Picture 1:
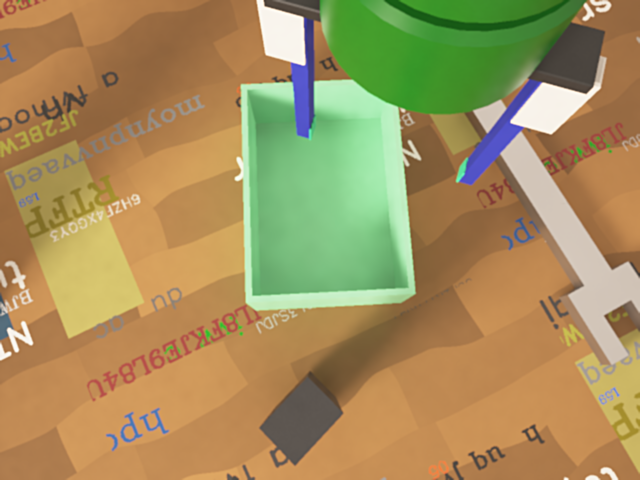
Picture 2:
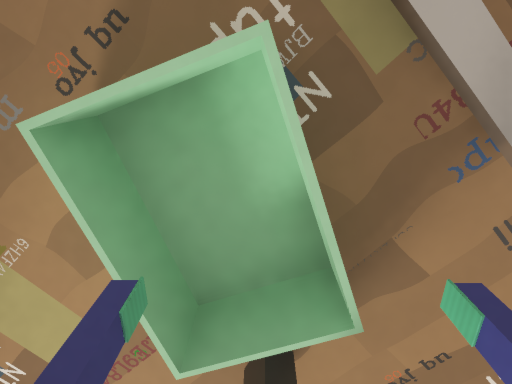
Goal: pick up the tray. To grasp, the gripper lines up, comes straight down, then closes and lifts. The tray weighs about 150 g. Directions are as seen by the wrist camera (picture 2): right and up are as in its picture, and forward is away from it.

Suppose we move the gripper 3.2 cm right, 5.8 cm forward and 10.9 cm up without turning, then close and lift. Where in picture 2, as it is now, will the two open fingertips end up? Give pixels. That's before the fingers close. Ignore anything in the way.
(252, 31) and (434, 30)

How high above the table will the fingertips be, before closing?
1.8 cm

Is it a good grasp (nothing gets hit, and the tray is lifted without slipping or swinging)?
No.
